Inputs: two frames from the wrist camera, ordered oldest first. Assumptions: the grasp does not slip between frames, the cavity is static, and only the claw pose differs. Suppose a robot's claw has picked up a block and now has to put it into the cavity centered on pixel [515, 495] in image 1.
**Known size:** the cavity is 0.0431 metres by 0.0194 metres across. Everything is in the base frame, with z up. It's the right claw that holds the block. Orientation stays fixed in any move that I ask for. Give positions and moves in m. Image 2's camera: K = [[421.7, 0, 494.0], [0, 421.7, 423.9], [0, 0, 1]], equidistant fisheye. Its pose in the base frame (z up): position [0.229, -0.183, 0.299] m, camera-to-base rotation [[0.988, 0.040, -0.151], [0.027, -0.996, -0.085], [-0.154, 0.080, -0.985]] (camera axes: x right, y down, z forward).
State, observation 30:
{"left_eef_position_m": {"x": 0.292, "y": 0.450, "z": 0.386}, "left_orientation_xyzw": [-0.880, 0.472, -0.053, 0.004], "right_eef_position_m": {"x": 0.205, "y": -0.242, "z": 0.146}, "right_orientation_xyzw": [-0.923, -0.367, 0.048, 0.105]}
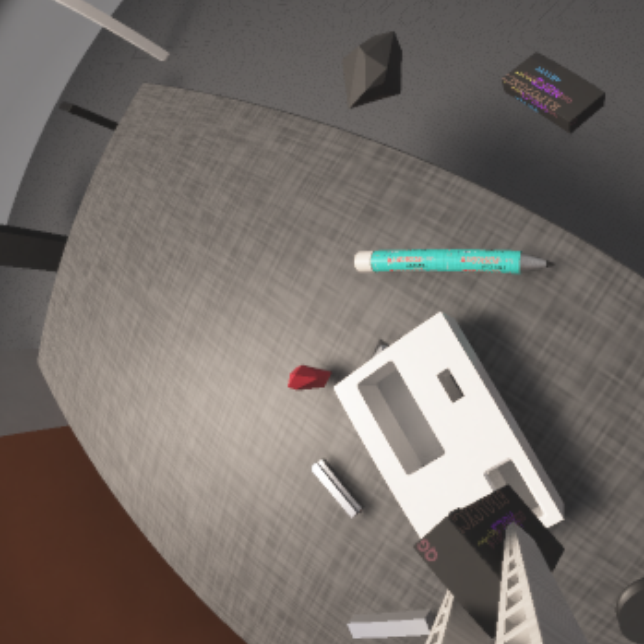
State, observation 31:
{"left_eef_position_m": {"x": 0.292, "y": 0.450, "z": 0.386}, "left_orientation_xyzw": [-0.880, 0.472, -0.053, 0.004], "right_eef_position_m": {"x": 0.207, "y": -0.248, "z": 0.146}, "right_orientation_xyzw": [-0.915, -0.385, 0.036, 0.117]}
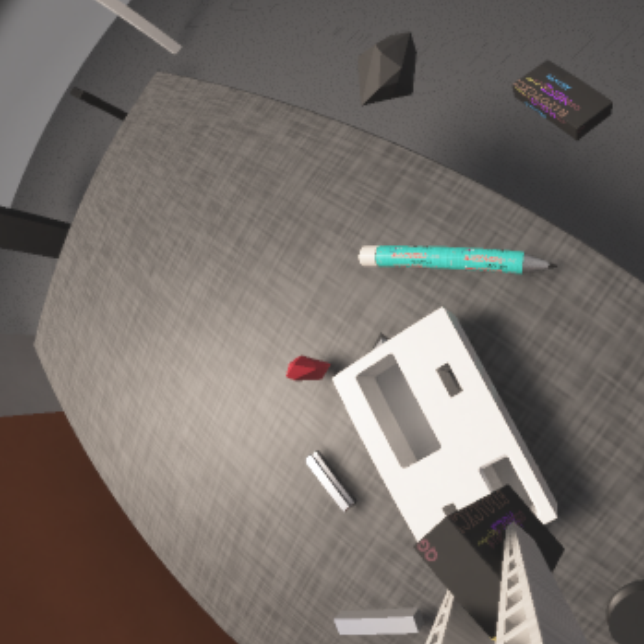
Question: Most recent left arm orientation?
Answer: [-0.880, 0.472, -0.053, 0.004]
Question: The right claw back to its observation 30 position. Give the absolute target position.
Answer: {"x": 0.205, "y": -0.242, "z": 0.146}
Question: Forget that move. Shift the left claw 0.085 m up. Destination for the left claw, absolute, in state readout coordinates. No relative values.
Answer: {"x": 0.292, "y": 0.450, "z": 0.471}
